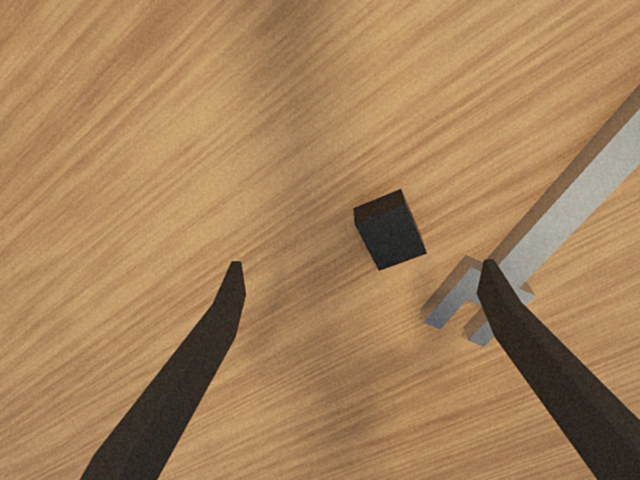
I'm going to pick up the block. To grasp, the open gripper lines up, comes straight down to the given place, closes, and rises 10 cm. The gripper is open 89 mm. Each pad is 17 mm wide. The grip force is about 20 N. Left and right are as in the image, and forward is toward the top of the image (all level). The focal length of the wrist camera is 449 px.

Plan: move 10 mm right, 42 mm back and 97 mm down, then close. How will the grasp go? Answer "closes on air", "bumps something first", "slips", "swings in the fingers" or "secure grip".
secure grip
